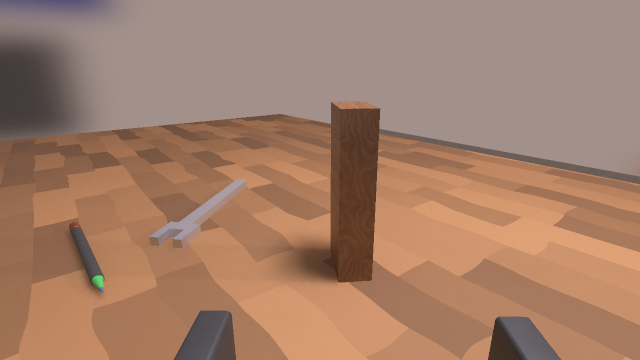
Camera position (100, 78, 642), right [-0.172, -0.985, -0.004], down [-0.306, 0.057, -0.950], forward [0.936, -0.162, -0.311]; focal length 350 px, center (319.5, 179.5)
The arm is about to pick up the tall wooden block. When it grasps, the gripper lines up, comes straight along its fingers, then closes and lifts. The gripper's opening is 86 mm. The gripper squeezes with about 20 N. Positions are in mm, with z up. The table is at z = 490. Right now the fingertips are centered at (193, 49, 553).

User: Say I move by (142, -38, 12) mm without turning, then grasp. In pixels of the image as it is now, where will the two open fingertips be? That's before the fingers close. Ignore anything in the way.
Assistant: (297, 175) and (416, 176)

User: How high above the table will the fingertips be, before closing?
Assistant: 75 mm

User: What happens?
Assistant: It's held firmly, and lifts cleanly.

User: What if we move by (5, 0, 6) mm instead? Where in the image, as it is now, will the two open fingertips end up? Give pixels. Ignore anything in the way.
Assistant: (235, 311) and (481, 316)

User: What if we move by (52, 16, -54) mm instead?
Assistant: (217, 352) and (381, 356)
